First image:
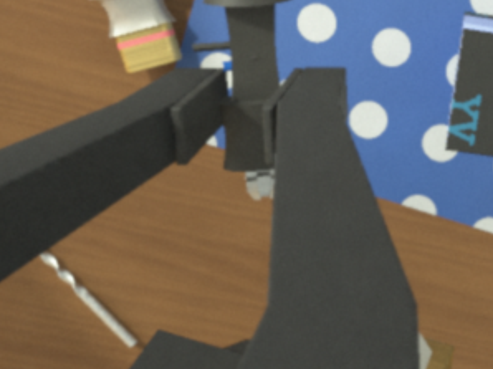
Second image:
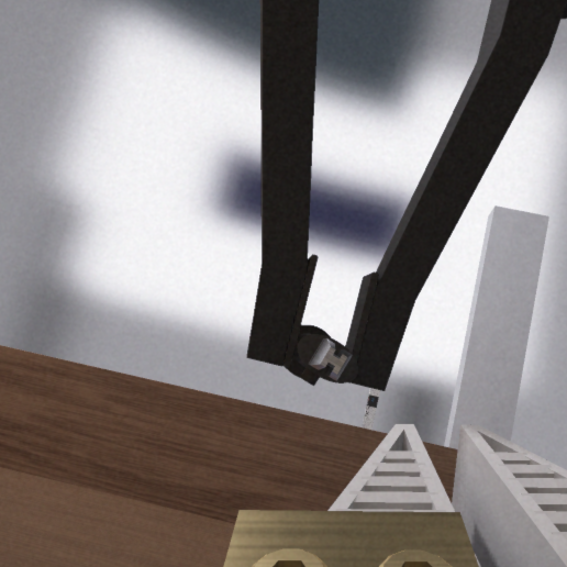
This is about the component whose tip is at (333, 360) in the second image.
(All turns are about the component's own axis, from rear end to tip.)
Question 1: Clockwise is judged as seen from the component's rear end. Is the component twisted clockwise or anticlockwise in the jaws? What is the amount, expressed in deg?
Anticlockwise, 17 deg
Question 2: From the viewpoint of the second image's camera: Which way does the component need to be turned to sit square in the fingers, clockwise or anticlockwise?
Anticlockwise
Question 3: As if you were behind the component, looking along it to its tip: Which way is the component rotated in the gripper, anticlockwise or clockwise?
Anticlockwise
